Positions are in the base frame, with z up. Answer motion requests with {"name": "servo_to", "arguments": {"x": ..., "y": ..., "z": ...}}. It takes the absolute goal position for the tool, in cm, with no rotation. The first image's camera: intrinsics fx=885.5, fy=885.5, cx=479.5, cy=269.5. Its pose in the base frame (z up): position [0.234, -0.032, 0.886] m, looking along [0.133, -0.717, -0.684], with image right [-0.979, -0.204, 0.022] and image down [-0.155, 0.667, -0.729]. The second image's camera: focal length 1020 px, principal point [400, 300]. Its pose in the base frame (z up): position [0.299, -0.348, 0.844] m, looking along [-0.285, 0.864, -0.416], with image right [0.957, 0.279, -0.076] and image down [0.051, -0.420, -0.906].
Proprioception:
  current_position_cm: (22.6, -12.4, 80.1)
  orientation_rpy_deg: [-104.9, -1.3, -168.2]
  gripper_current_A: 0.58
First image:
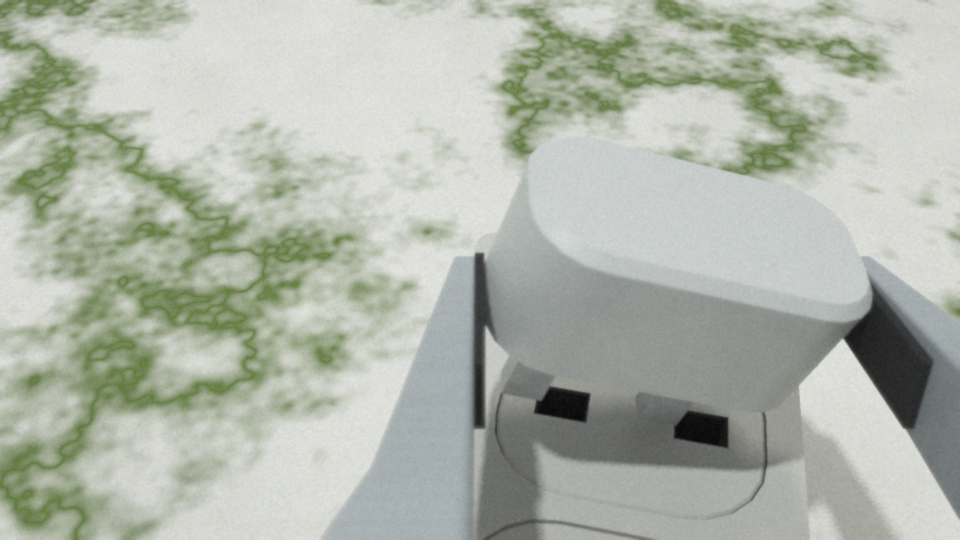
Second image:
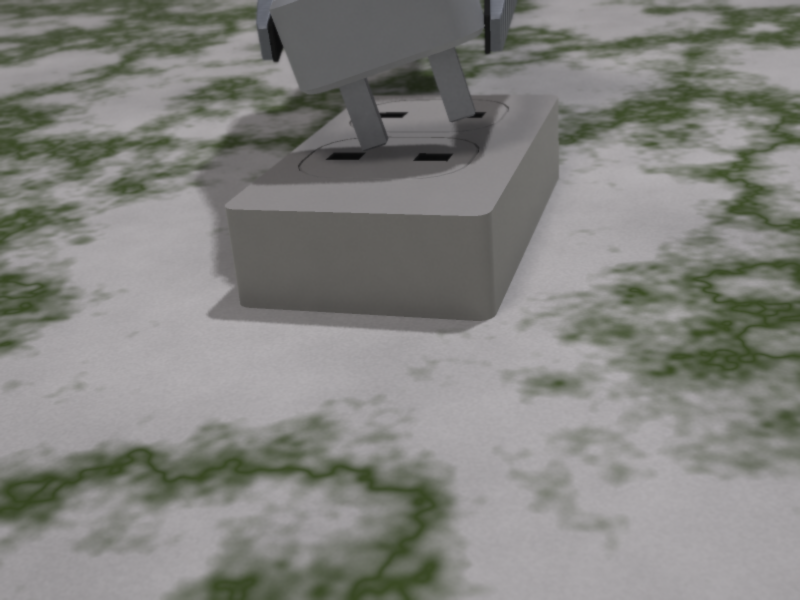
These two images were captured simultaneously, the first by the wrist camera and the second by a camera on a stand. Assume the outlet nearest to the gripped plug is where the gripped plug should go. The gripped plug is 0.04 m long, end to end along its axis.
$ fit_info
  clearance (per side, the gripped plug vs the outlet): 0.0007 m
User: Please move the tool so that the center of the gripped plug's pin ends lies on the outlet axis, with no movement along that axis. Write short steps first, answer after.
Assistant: Now at (22.6, -12.4, 80.1)
Move by (-0.7, -0.3, 0.0)
x: 22.6 - 0.7 = 21.9
y: -12.4 - 0.3 = -12.7
z: 80.1 + 0.0 = 80.1
Final answer: {"name": "servo_to", "arguments": {"x": 21.9, "y": -12.7, "z": 80.1}}
